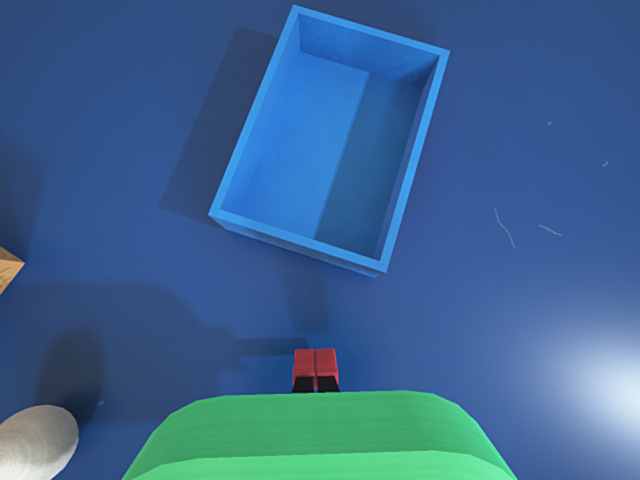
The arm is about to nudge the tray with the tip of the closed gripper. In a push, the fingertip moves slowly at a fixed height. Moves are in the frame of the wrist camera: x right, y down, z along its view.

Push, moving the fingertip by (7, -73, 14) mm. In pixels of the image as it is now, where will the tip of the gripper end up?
(329, 203)

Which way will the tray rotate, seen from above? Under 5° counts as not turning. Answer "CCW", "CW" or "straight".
straight
